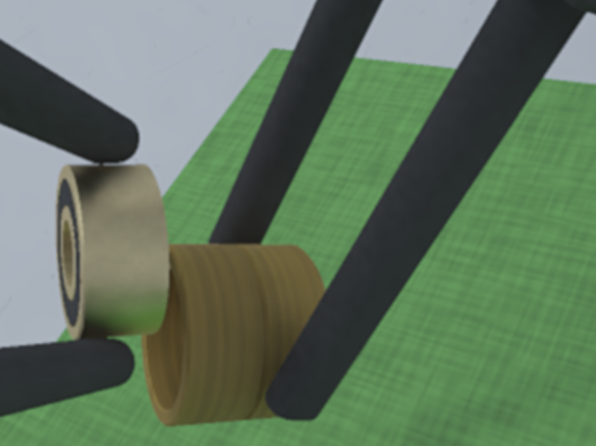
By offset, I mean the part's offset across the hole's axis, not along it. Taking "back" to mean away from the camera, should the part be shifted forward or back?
back
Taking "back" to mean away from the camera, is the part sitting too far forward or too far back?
too far forward
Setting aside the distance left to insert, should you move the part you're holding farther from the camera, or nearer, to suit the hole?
Farther
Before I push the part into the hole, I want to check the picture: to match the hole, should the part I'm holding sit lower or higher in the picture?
lower
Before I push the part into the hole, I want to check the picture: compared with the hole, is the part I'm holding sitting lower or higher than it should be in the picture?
higher
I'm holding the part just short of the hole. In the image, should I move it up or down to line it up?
down
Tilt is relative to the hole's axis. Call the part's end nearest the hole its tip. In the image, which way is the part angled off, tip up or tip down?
Tip up
